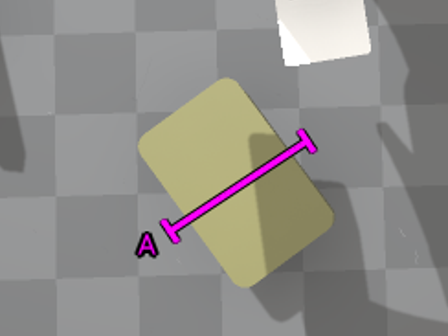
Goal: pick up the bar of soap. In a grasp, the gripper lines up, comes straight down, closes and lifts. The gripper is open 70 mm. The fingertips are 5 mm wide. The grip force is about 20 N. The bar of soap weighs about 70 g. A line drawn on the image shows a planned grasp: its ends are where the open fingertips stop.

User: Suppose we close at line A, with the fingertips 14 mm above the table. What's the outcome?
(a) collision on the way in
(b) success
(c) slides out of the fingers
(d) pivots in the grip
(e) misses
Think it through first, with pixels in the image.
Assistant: Open fingertips: [170, 231] and [306, 141]
Way in: clear.
The fingers overlap it by 9 mm from their tips.
Width at the pads: 49 mm
Once gripped, the pads press on it head-on.
Weight: about 70 g
Center of mass: [241, 183], 2 mm horizontally from the middle of where it's gripped
The pads can hold that.
Answer: b
